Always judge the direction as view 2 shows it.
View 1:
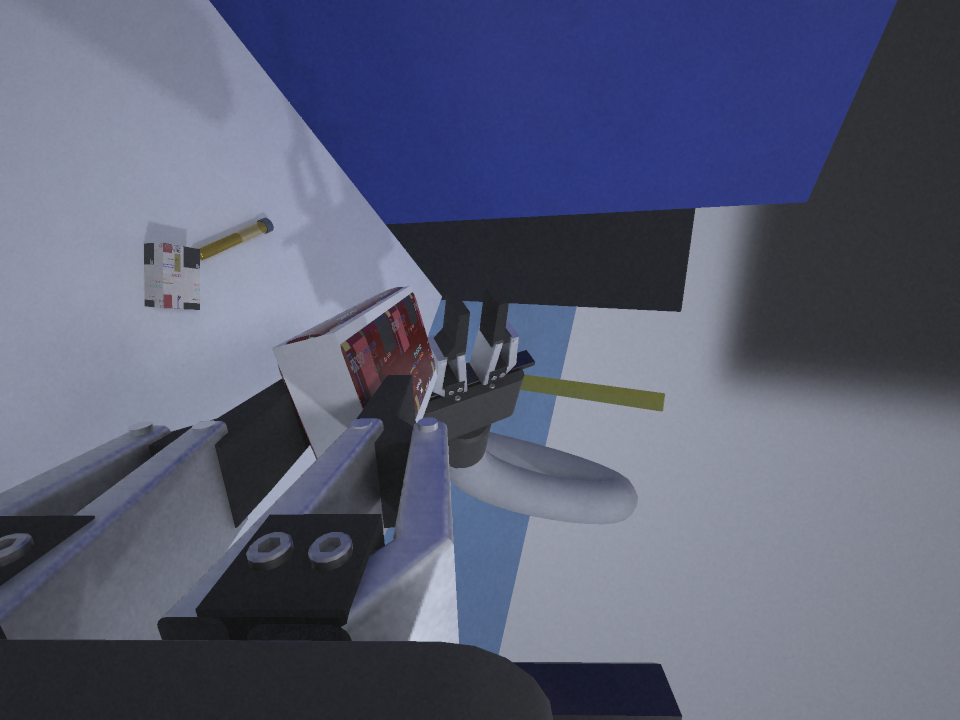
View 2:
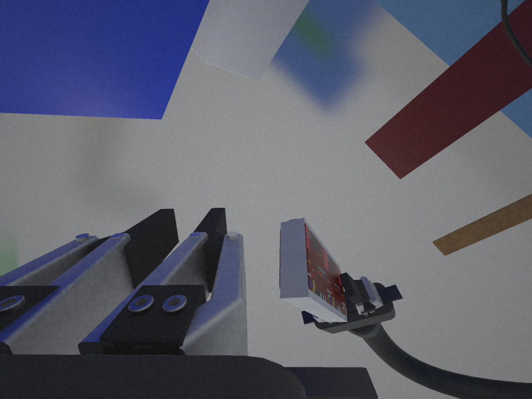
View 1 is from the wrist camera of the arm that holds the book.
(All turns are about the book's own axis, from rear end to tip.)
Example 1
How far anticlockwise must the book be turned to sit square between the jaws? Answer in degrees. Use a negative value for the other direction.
12.6
